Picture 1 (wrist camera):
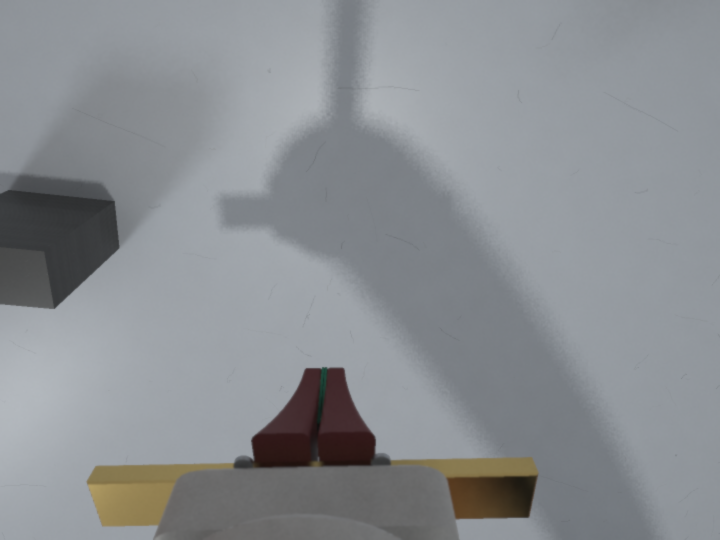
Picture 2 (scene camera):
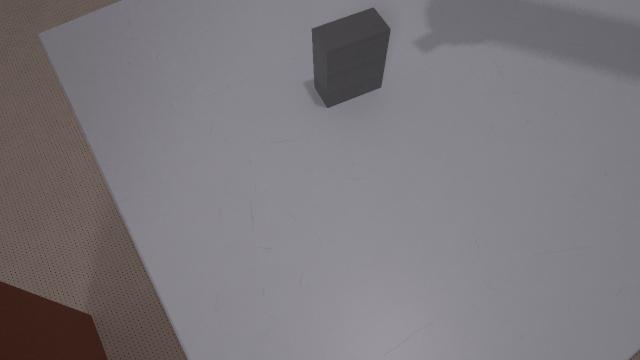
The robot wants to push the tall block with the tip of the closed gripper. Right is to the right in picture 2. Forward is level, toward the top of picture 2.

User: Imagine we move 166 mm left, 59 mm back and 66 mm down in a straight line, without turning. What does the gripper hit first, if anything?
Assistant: The tall block
